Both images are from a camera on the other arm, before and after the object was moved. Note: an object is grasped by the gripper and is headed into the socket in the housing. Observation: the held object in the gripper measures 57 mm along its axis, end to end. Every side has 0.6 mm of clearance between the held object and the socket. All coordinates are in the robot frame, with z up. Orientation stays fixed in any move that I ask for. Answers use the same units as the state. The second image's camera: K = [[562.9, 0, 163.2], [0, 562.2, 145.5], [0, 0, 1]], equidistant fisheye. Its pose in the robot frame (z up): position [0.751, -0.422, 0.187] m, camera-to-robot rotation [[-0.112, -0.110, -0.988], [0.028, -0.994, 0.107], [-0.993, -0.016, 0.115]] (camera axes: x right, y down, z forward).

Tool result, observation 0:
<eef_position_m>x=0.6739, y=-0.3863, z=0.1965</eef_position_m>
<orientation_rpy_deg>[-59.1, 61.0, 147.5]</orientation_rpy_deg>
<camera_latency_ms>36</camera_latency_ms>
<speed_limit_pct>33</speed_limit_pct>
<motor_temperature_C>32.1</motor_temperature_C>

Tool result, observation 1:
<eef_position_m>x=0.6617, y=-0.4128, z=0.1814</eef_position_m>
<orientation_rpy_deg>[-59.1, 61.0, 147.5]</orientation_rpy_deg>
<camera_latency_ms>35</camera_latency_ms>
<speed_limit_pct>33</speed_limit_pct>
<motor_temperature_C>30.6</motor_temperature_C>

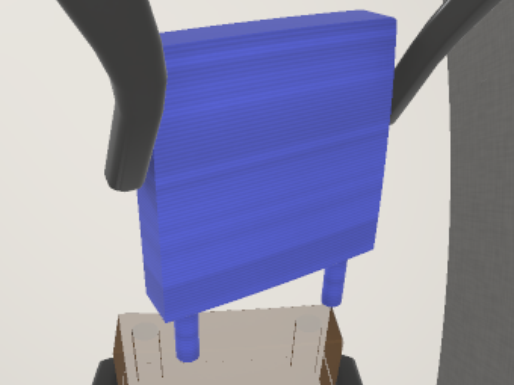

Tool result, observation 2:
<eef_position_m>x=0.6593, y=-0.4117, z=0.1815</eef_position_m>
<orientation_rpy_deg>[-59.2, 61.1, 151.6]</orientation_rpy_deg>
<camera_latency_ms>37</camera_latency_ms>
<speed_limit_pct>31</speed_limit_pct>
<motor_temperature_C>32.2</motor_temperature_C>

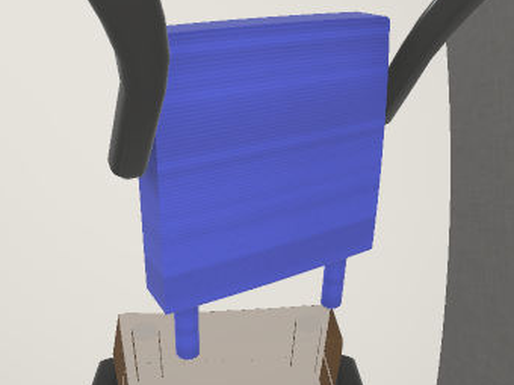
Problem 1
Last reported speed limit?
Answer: 31%

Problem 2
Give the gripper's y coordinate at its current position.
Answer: -0.4117
